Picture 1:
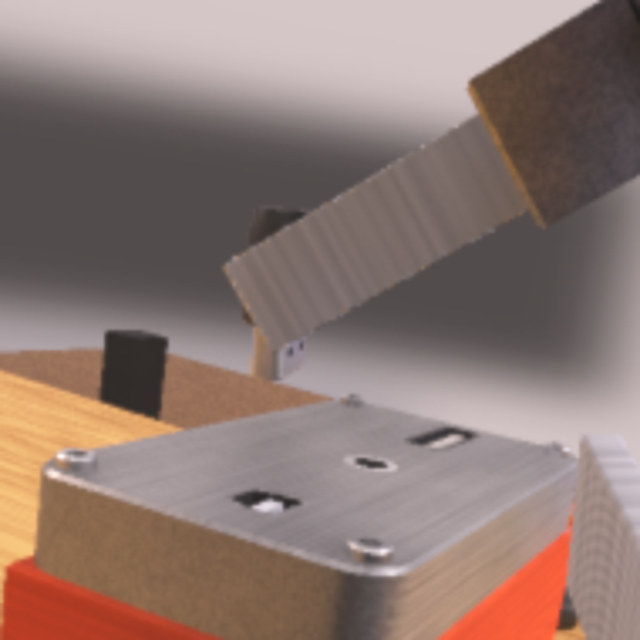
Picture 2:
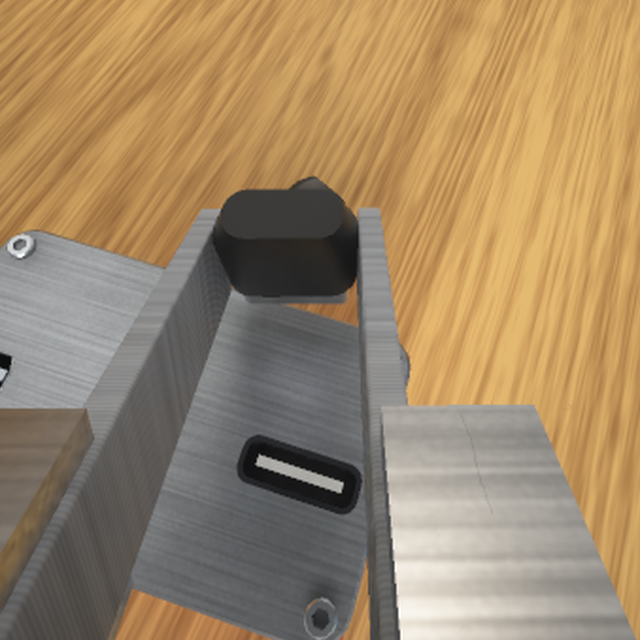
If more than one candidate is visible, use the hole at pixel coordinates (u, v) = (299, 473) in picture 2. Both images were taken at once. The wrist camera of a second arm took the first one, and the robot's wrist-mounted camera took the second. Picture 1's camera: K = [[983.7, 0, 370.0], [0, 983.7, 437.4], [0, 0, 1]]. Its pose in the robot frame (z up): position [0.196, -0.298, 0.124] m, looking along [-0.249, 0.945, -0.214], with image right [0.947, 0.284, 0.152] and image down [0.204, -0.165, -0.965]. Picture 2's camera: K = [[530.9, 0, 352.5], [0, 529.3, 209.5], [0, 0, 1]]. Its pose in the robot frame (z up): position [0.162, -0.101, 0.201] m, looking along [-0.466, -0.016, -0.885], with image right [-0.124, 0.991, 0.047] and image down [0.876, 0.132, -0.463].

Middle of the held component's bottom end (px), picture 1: (279, 370)
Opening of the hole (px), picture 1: (444, 437)
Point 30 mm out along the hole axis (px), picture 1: (469, 289)
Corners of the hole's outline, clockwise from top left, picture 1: (406, 441), (448, 427), (478, 434), (438, 449)
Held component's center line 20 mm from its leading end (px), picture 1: (285, 271)
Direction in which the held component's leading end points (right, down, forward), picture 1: [-0.08, 0.97, 0.24]
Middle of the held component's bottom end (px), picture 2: (297, 290)
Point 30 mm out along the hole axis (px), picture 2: (290, 469)
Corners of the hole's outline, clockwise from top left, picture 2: (251, 438), (358, 473), (349, 511), (239, 474)
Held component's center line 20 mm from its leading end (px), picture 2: (289, 247)
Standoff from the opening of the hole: 8 mm
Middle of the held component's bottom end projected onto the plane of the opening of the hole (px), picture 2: (299, 301)
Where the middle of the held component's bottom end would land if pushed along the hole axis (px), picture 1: (274, 408)

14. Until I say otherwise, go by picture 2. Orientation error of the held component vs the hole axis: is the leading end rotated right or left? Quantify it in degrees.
2° right

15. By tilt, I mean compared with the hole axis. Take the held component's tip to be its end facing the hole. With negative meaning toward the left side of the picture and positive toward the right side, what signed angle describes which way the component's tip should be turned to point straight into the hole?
-2°

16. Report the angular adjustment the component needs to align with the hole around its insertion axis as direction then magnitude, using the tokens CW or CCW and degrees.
CW 17

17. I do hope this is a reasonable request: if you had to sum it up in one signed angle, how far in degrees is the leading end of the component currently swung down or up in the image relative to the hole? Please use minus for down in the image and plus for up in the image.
-4°

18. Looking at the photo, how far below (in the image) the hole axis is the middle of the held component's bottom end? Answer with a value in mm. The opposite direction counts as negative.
-35

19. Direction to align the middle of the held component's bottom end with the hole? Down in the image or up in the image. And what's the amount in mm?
35 mm down
